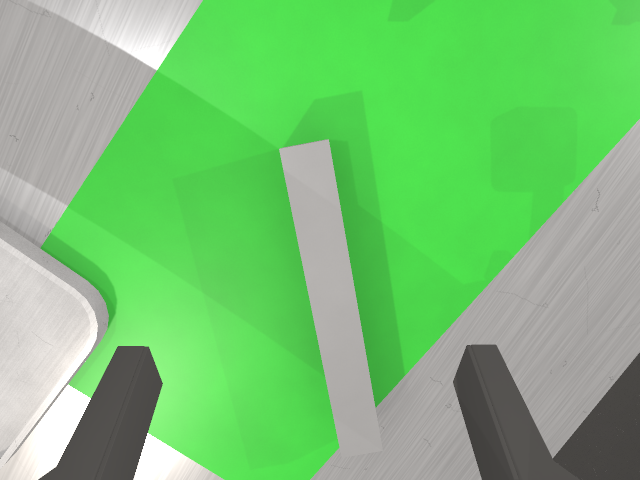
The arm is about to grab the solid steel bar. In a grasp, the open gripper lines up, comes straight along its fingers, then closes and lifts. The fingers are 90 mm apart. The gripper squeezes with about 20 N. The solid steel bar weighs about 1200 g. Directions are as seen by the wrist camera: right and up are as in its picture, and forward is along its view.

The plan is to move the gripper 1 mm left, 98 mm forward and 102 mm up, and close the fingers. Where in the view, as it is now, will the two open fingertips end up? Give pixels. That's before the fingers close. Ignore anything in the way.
(226, 116) and (395, 118)

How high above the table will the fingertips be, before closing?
22 mm

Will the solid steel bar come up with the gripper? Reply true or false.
false
